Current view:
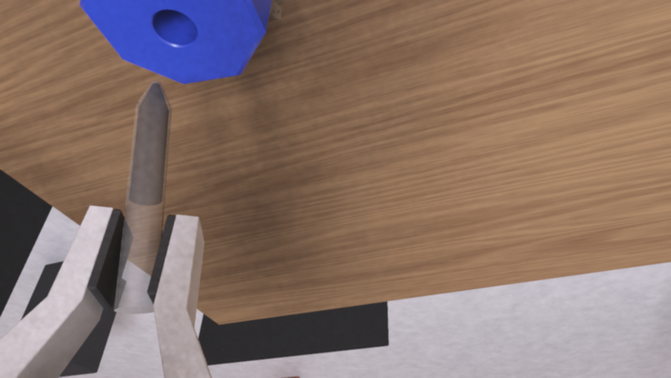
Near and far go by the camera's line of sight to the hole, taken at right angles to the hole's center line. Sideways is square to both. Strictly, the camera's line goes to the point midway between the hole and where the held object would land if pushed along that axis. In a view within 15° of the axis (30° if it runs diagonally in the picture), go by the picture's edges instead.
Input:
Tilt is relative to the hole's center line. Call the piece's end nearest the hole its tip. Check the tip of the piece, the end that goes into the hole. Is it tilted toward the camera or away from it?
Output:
Toward the camera

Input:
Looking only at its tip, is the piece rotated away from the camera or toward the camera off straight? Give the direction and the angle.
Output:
Toward the camera, 6°

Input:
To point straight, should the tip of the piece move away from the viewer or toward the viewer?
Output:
away

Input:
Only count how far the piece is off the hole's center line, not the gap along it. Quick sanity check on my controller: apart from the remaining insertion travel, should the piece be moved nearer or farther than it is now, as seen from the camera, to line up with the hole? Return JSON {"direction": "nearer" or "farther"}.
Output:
{"direction": "nearer"}

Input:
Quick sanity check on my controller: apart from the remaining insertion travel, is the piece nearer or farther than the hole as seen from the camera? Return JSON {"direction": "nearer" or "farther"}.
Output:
{"direction": "farther"}

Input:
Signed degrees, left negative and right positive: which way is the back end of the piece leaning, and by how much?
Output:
+10°

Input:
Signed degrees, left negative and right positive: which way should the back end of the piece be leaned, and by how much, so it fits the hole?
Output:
-10°

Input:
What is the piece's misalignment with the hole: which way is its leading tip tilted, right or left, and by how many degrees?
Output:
Left, 10 degrees
